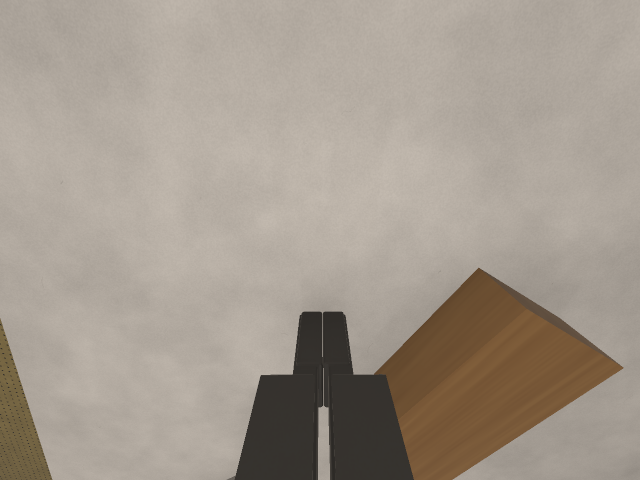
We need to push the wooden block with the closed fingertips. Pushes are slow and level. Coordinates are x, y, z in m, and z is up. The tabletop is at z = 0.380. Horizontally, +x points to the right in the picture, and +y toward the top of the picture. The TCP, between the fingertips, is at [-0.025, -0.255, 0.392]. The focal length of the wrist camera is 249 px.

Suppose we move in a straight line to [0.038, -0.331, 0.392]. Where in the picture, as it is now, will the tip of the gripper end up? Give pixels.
[422, 424]

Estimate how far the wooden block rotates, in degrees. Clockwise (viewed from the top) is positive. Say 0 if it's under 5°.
-40

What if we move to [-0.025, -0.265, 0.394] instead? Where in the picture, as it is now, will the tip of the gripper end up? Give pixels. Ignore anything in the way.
[322, 349]

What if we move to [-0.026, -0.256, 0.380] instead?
[320, 317]

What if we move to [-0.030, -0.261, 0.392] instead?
[313, 340]
